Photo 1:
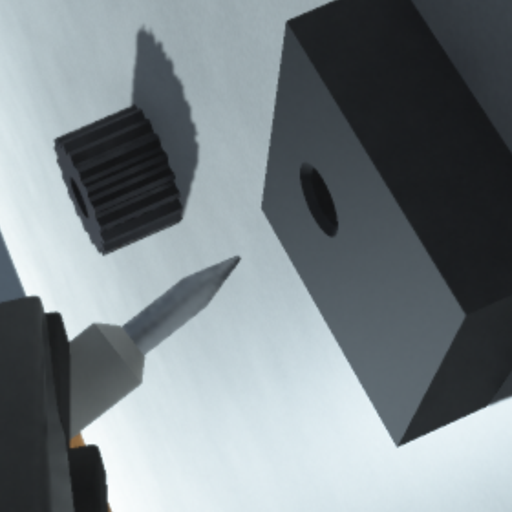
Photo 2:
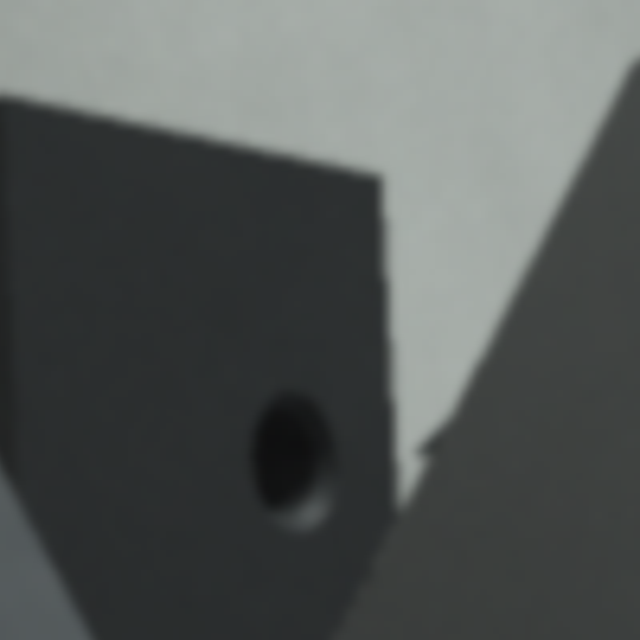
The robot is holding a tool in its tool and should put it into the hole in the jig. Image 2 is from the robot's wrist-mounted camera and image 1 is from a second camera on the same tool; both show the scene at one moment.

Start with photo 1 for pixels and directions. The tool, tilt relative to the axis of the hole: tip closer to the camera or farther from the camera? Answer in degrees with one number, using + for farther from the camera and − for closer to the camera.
-7
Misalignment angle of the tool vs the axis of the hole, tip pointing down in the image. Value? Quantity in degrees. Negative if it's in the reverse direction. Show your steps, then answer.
Tip at [239, 257]
20 mm back along its center line: [91, 374]
If it were straight, that would be at [67, 332]
The difference has a component of 48.0 px down in the image
At about 9.46 px/mm, that's 48.0 / 9.46 = 5.1 mm
Its tail end leans asin(5.1 / 20) = 15° that way, so its tip points up in the image
So: -15
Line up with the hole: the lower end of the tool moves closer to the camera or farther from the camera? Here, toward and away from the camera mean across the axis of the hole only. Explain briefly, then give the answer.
Photo 1: tip at [239, 257], hole at [318, 199]
Photo 2: tip at [417, 453], hole at [295, 460]
Let g be the gap along the axis, d the offset away from photo 1's camera, and s the offset downward in photo 1
s ≈ 2.2 mm
In photo 1 it looks 9.7 mm out along the axis: 0.95 g + 0.31 d = 9.7
In photo 2 it looks 0.4 mm across the axis (down is positive): -0.87 d - 0.49 s = 0.4
Solving: g = 10.8 mm, d = -1.7 mm
So: Farther
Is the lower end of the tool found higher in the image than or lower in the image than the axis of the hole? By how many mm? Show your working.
Tip at [239, 257], hole at [318, 199]
Gap along the axis ≈ 10.8 mm
Pushed straight in, it lands at [330, 217]
Its miss has a component of 20.5 px down in the image
Scale that way ≈ 9.4 px/mm
Offset = 20.5 / 9.4 = 2.2 mm
So: Lower, 2.2 mm
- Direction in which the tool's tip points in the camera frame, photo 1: [0.78, -0.61, -0.08]
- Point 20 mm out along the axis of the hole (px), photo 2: [576, 429]
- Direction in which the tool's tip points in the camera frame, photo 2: [-0.78, 0.33, 0.53]
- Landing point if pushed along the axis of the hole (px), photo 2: [268, 469]
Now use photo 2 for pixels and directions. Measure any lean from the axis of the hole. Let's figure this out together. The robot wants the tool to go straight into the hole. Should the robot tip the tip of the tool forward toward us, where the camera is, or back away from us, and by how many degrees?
Forward toward us, 10 degrees.
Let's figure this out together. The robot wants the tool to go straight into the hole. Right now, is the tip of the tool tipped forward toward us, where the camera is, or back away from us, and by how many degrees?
Back away from us, 10 degrees.
